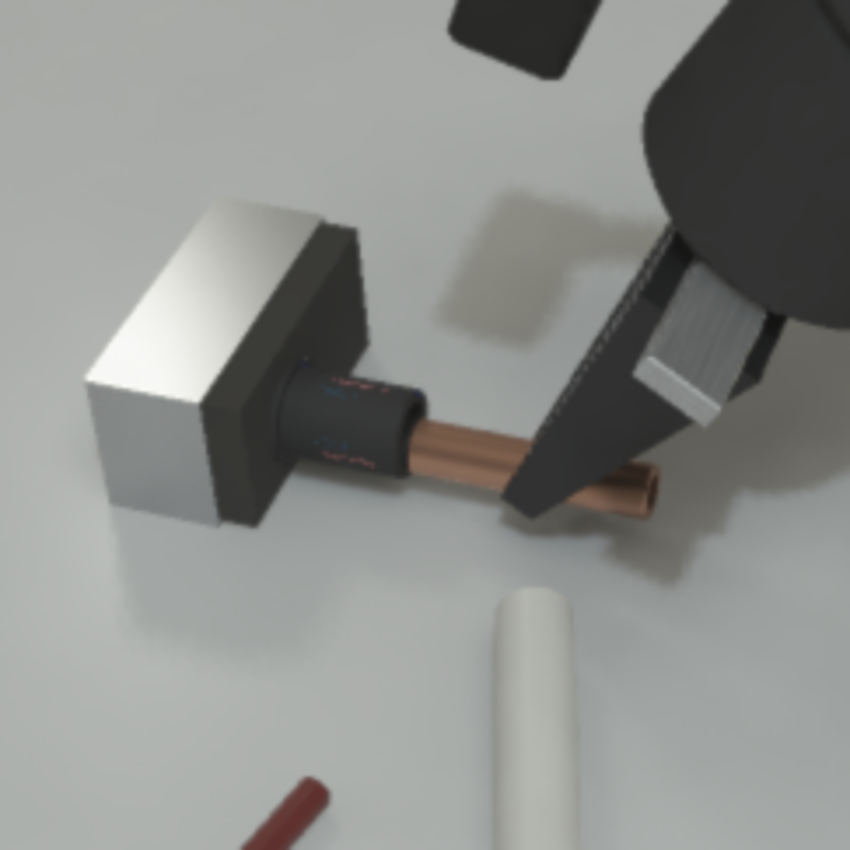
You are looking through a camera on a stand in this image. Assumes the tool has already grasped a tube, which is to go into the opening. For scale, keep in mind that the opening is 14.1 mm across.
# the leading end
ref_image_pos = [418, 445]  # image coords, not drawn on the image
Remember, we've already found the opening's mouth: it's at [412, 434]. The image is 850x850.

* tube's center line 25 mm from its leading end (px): [526, 467]
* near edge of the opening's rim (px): [402, 432]
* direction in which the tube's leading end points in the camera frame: [-0.95, -0.18, 0.26]
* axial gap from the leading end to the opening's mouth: 1.3 mm
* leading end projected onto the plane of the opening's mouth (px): [413, 444]
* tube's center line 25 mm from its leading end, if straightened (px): [526, 467]
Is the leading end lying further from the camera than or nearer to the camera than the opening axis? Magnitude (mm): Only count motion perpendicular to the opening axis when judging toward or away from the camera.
Unclear from this view: probably between 1.0 mm nearer and 10.0 mm further. I'd look again from closer, or from another side.
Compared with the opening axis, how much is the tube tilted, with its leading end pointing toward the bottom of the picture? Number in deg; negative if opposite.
0
